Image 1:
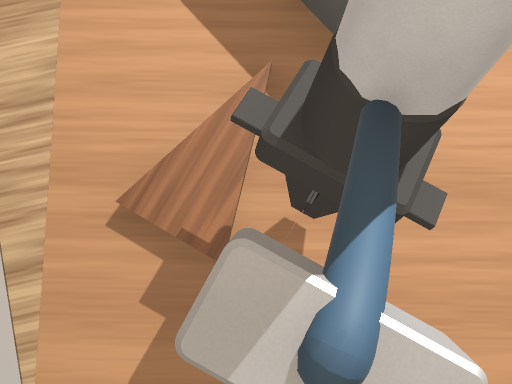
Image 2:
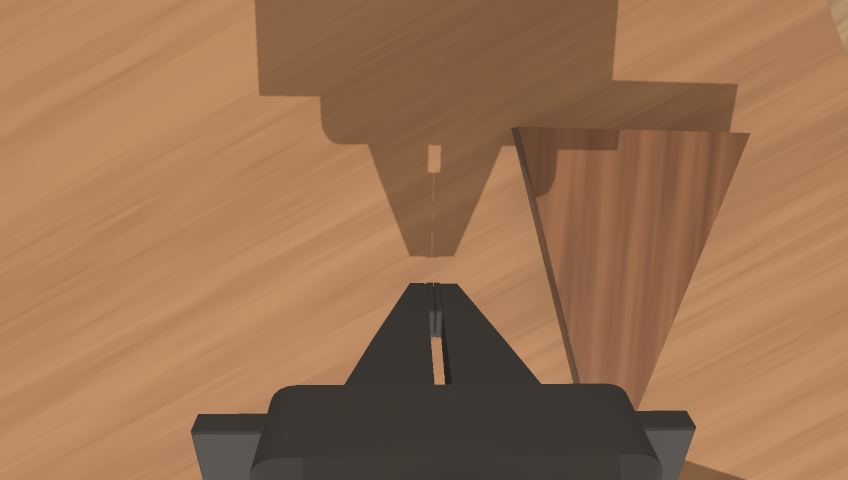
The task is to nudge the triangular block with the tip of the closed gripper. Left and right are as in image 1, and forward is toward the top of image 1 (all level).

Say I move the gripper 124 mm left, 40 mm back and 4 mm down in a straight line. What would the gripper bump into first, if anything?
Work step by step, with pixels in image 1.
Path of the gripper's tip: (305, 206) to (105, 271)
Height above the table: 13 mm to 9 mm
After 42 mm, a finger hits the triangular block at (233, 217).
Answer: The triangular block
